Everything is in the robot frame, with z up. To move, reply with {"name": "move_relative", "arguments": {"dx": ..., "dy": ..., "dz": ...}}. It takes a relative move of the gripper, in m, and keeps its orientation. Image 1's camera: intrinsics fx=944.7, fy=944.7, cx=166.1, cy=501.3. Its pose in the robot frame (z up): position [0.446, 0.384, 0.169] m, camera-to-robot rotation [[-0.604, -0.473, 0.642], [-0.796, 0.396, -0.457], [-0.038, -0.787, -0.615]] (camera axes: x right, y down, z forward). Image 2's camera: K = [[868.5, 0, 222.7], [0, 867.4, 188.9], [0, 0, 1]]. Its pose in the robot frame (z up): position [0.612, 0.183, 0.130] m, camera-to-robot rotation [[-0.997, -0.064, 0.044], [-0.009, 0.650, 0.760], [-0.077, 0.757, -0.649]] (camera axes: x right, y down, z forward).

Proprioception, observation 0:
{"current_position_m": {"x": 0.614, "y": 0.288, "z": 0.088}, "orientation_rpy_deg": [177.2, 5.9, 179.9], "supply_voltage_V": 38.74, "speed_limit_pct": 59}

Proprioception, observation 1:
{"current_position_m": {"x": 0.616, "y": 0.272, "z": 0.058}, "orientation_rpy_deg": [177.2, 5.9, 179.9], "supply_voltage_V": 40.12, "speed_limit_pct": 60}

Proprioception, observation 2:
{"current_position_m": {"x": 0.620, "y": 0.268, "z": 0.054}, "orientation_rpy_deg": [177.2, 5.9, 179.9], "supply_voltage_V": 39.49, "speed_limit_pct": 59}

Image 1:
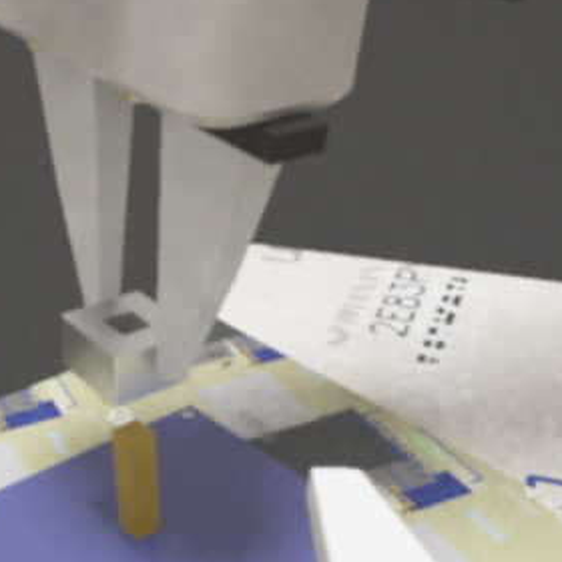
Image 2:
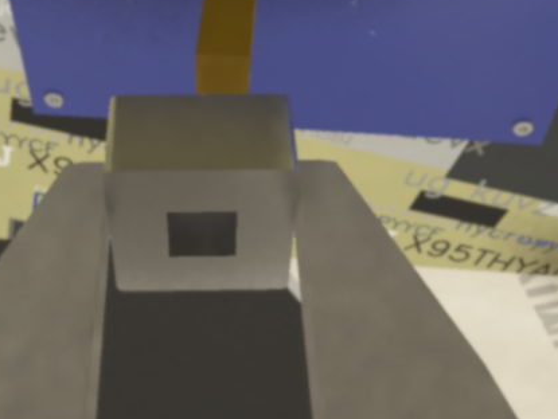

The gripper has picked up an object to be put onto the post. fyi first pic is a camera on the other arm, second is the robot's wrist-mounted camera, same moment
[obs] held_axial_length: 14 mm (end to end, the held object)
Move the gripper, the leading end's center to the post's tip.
{"name": "move_relative", "arguments": {"dx": -0.002, "dy": 0.000, "dz": -0.016}}
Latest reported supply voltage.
39.49 V
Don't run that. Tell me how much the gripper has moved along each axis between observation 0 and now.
{"x": 0.006, "y": -0.020, "z": -0.034}
